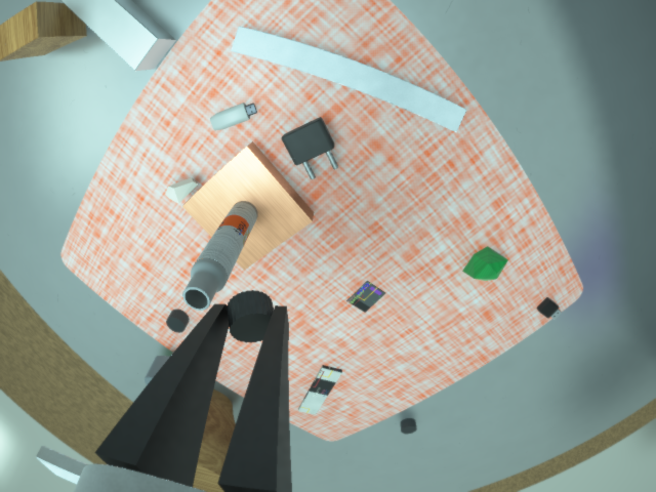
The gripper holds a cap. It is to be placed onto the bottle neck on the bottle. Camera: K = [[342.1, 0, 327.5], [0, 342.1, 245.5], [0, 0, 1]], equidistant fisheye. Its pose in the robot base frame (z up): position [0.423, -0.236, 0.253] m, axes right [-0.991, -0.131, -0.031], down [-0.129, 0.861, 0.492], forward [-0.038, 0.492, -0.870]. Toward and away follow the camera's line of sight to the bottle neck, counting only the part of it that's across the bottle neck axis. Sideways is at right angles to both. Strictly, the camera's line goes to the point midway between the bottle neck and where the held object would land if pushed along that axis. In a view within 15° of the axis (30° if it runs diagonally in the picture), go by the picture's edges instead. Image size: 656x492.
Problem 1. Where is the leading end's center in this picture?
[249, 306]
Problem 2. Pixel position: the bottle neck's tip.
[196, 299]
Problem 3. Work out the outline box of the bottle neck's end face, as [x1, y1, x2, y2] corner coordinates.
[182, 287, 210, 310]
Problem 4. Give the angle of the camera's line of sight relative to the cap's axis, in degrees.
49.9°
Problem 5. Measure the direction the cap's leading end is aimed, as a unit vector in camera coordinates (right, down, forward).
[-0.28, -0.63, 0.72]
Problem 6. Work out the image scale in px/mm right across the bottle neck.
1.9
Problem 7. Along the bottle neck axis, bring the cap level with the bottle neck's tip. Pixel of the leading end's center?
[252, 298]
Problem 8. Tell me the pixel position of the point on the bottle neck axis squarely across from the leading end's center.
[192, 306]
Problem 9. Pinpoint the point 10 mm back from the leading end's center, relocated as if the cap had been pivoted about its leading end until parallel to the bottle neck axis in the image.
[245, 319]
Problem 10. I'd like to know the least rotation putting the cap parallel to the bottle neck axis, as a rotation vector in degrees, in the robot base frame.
[9, 20, 0]
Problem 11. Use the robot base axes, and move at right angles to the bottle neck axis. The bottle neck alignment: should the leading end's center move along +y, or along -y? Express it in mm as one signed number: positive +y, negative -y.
6.2
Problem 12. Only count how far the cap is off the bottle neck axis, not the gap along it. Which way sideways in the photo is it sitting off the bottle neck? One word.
right
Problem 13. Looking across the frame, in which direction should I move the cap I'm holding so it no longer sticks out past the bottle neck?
To the left.
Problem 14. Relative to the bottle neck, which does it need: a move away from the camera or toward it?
away
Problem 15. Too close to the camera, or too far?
Too close.
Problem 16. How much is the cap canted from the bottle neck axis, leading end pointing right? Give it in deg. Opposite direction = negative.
-21.6
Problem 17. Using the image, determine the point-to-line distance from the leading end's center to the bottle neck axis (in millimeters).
30.7 mm
